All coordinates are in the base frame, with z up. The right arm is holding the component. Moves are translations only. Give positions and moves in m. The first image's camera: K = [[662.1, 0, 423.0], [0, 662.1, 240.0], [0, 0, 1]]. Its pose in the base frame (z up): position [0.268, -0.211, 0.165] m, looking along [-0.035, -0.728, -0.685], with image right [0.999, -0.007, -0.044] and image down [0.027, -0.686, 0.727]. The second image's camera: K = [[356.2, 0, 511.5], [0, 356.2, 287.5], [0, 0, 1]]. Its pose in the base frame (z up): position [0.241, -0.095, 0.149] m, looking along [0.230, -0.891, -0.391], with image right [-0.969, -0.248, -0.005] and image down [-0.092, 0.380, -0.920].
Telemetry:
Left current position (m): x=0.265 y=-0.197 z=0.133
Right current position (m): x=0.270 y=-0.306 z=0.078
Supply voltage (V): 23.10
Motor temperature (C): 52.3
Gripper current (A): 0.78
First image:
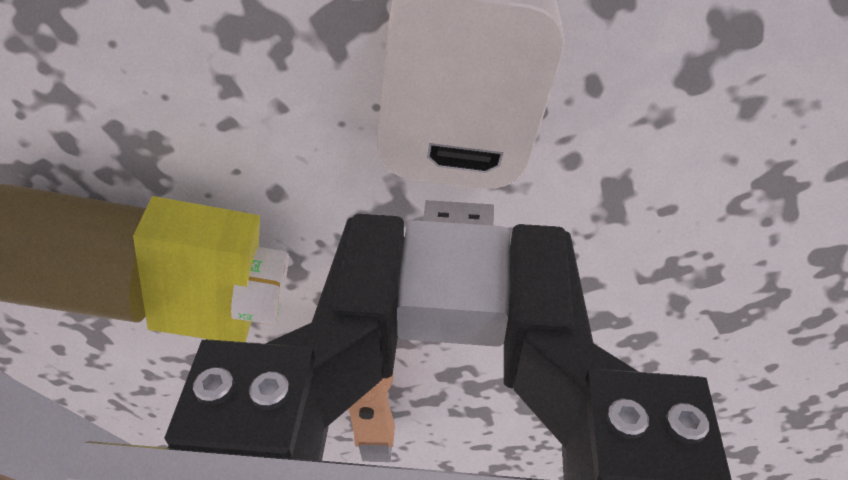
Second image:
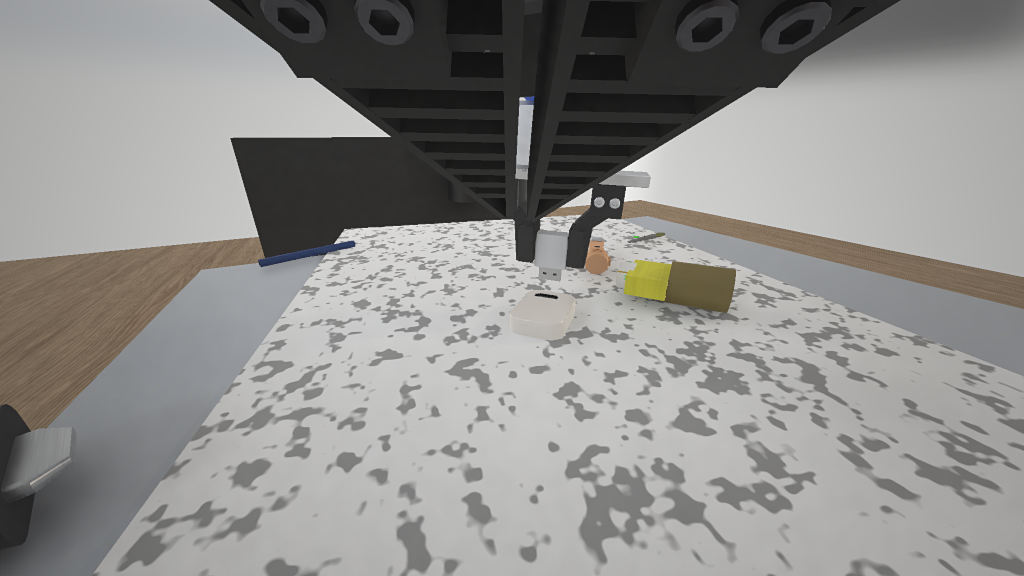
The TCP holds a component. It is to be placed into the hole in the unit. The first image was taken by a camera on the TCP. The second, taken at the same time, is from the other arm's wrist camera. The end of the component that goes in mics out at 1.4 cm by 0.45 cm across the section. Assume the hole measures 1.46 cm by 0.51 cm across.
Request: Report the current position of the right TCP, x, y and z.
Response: x=0.270 y=-0.306 z=0.078
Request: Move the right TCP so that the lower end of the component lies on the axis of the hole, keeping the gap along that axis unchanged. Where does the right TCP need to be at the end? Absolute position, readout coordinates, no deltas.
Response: x=0.271 y=-0.300 z=0.078
